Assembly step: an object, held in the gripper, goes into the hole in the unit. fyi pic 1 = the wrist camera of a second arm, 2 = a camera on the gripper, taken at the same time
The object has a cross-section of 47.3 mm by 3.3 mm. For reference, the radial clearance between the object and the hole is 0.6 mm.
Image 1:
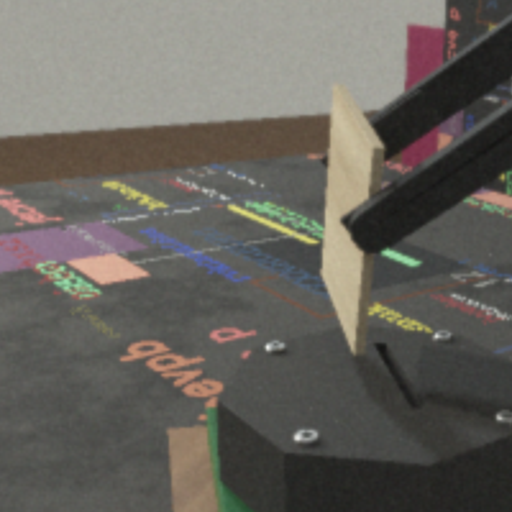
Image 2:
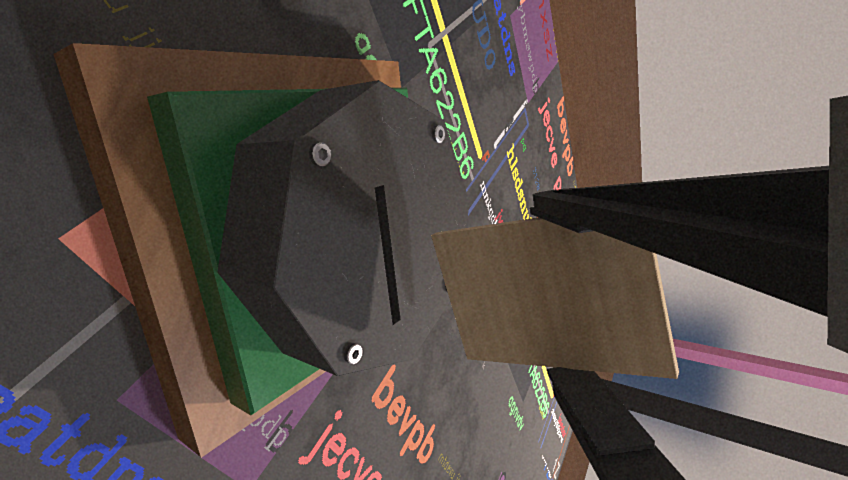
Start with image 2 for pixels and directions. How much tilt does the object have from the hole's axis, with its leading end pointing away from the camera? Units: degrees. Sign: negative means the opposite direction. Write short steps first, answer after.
If it were straight, the object would be seen about 59° from end-on
It's seen about 53° from end-on
Its tail end leans 59 - 53 = 6° nearer to the camera, so its leading end points further from the camera
Answer: 6
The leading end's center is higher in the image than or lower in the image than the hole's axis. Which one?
Lower
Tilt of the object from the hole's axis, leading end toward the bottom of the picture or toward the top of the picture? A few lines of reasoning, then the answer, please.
Leading end at (451, 297)
50 mm back along its center line: (596, 294)
If it were straight, that would be at (600, 328)
The difference has a component of 32.7 px toward the top of the picture
At about 3.58 px/mm, that's 32.7 / 3.58 = 9.1 mm
Its tail end leans asin(9.1 / 50) = 10° that way, so its leading end points toward the bottom of the picture
Answer: Down
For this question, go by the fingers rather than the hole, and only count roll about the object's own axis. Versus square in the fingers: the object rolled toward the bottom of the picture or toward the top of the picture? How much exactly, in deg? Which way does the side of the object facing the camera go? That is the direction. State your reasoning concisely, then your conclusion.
Across its leading end, its midline runs from (433, 233) to (469, 356)
Square in the fingers, that would run from (437, 232) to (465, 360)
So it's rolled about 6° toward the bottom of the picture
Answer: 6° down
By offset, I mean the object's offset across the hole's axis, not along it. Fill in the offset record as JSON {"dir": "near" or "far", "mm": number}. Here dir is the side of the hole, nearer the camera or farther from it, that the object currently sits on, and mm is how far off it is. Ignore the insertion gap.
{"dir": "far", "mm": 20.9}
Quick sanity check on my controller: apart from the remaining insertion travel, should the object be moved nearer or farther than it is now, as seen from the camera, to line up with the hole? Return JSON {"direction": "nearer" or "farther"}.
{"direction": "nearer"}
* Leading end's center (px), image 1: (341, 312)
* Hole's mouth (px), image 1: (397, 373)
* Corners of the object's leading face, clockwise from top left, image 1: (321, 274), (331, 274), (364, 354), (353, 355)
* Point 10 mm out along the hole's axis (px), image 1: (399, 343)
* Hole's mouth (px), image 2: (388, 257)
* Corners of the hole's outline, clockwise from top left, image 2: (374, 187), (384, 184), (400, 319), (392, 325)
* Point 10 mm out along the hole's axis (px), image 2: (412, 261)
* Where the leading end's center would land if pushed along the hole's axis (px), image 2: (419, 290)
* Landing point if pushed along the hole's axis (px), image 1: (341, 353)
